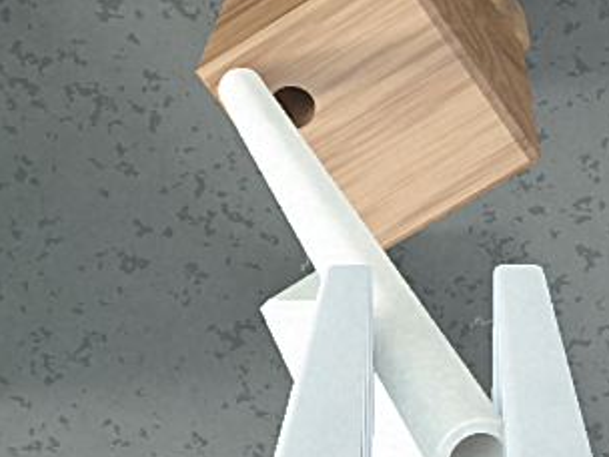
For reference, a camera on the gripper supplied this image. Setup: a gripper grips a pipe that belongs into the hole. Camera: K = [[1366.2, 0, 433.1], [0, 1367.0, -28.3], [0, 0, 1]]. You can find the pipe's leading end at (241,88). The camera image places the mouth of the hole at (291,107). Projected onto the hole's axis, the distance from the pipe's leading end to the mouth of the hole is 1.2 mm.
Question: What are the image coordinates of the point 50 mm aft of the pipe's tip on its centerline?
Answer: (305,190)
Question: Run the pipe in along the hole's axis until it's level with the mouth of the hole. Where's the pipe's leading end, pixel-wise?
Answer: (242,85)
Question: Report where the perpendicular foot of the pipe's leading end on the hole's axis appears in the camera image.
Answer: (291,111)
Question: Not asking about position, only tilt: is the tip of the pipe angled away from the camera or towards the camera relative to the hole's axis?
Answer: Away
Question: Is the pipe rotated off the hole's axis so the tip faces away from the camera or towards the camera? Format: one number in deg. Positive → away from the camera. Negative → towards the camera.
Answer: 14
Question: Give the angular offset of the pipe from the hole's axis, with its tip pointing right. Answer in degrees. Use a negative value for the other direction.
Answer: -13
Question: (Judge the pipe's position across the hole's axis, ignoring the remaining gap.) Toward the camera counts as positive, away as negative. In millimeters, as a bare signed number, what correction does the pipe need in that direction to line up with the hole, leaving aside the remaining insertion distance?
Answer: -1.4
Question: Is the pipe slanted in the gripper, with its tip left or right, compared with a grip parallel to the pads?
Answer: Left
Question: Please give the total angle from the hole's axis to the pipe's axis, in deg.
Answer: 19°
